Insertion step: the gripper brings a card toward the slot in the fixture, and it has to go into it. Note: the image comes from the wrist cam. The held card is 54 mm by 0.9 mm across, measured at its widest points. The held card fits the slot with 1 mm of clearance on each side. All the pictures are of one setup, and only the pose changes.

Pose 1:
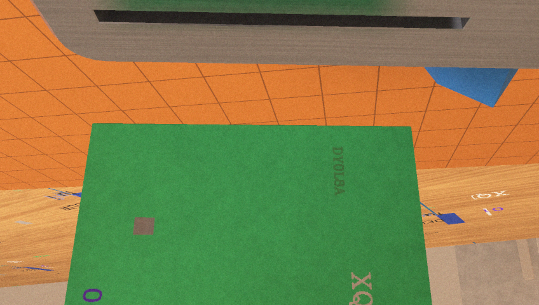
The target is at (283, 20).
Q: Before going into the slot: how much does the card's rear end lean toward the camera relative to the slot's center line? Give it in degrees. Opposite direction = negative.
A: 0
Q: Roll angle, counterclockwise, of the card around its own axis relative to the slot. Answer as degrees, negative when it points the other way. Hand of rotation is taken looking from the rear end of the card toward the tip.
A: 1
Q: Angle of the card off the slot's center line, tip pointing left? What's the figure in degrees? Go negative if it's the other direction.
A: 0
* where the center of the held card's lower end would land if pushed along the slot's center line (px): (253, 69)

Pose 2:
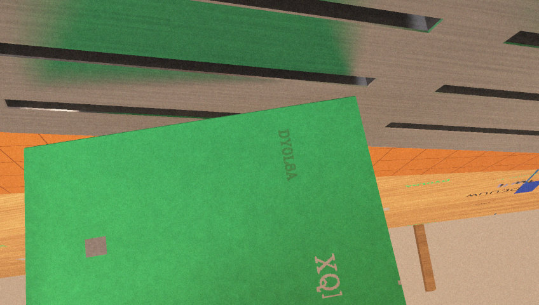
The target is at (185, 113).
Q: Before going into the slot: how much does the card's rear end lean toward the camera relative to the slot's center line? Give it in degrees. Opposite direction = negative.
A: -1
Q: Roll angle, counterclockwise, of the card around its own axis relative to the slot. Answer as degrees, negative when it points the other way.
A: 19
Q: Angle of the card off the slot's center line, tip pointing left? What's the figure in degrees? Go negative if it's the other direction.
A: 5
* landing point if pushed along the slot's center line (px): (192, 100)

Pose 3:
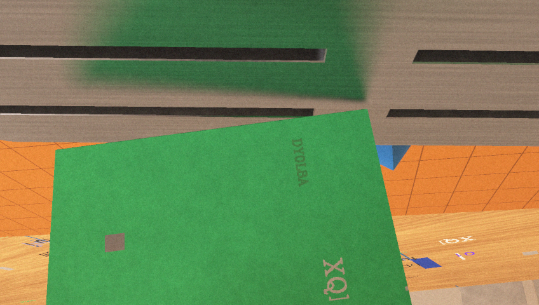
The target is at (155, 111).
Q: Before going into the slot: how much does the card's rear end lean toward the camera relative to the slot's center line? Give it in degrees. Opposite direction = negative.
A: -2
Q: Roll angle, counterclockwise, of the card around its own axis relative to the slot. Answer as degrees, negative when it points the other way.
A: 4
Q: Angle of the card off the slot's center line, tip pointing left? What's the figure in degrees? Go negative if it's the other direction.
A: 7
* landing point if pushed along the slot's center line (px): (212, 110)

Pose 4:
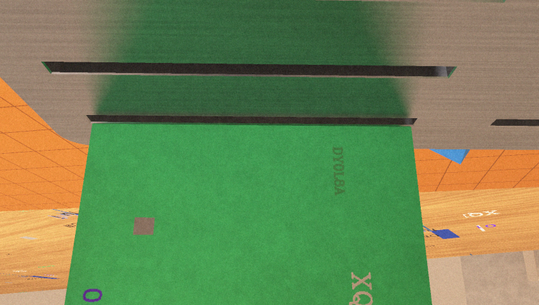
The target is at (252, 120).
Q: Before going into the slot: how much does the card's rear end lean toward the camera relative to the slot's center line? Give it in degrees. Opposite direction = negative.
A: 0
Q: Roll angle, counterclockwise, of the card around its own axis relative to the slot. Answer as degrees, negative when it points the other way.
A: 0
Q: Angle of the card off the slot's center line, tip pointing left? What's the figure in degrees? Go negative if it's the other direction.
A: 0
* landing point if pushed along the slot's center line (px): (252, 120)

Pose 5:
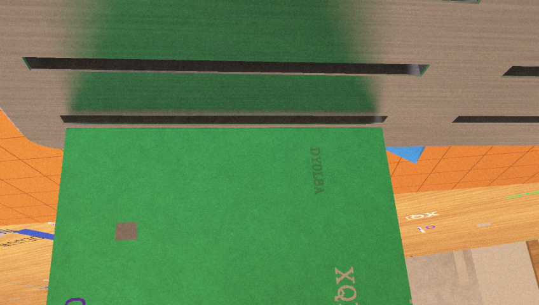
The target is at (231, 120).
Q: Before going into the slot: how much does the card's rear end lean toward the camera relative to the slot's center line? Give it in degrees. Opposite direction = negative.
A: 0
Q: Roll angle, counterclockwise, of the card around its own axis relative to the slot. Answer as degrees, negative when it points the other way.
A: 0
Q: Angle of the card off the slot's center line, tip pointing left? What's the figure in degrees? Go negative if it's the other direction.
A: 0
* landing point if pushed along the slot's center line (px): (231, 120)

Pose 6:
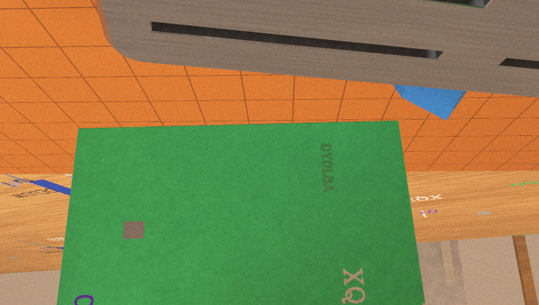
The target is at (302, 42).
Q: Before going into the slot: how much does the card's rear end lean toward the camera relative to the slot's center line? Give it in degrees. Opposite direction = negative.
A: 0
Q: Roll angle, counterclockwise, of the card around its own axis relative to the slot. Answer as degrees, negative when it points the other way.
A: 8
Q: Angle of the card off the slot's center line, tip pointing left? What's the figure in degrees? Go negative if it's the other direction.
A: 2
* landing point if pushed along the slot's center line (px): (242, 34)

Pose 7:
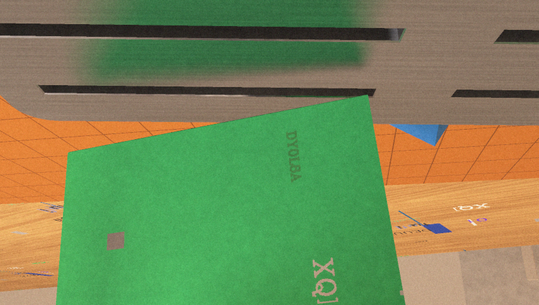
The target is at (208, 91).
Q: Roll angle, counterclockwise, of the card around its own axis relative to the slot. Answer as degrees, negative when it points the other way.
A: 16
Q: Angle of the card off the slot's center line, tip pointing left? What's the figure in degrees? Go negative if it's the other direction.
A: 5
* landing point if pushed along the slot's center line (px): (209, 99)

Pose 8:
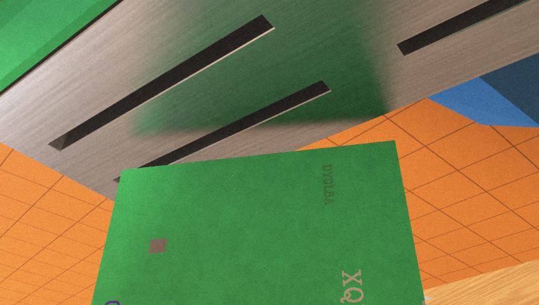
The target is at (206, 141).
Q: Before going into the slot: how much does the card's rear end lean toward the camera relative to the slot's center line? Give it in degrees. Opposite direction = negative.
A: 0
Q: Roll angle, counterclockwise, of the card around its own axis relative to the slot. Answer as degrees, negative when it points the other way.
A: -26
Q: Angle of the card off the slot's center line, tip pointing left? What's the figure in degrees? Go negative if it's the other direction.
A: 2
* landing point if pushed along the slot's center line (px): (253, 141)
